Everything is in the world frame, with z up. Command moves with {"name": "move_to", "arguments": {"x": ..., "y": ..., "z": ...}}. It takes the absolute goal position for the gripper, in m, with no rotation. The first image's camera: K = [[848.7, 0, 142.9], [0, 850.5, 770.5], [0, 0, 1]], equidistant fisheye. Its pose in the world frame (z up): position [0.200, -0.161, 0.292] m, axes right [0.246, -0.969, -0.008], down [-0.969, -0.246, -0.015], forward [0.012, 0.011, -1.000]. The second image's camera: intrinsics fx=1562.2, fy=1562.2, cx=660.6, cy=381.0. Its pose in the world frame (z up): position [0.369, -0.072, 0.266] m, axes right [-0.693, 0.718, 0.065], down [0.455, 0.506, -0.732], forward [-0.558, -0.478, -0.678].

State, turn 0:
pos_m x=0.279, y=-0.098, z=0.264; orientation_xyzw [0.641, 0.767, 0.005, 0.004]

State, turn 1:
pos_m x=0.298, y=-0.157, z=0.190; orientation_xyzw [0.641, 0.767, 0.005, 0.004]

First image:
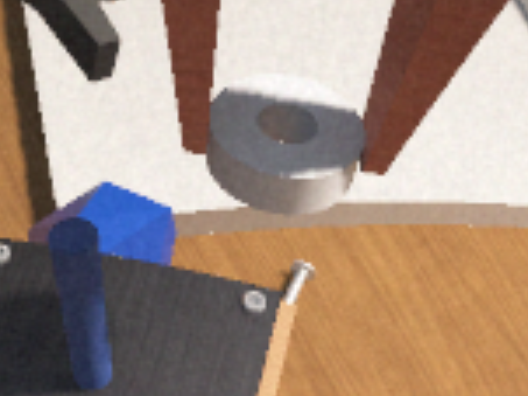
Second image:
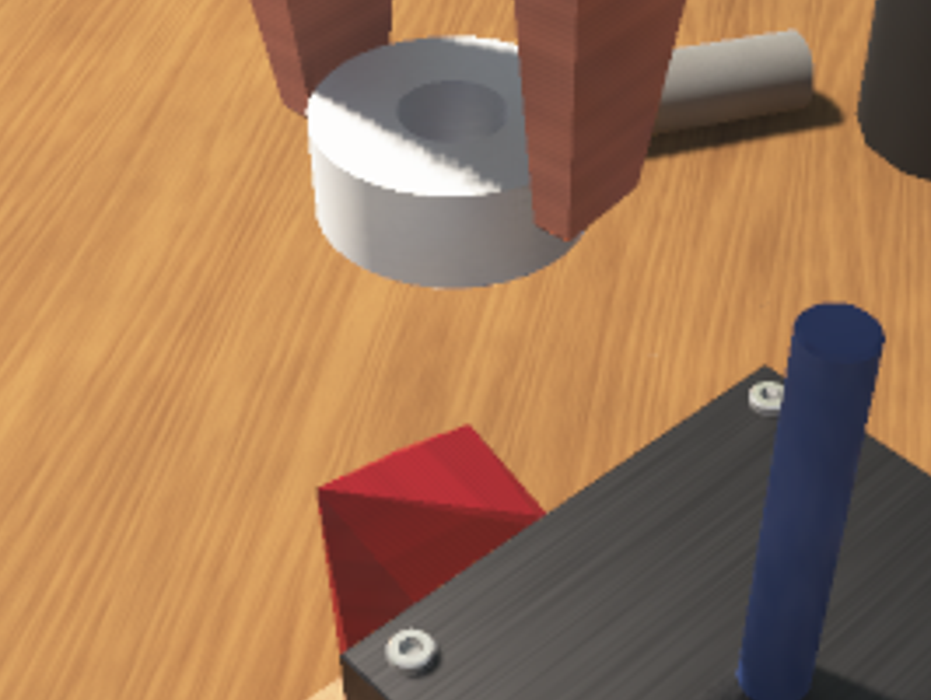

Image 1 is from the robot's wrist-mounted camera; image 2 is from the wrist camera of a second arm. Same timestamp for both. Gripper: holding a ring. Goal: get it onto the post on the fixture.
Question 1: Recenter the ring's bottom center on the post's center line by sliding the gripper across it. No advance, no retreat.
{"name": "move_to", "arguments": {"x": 0.279, "y": -0.128, "z": 0.190}}
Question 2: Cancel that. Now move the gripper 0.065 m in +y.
{"name": "move_to", "arguments": {"x": 0.298, "y": -0.092, "z": 0.190}}
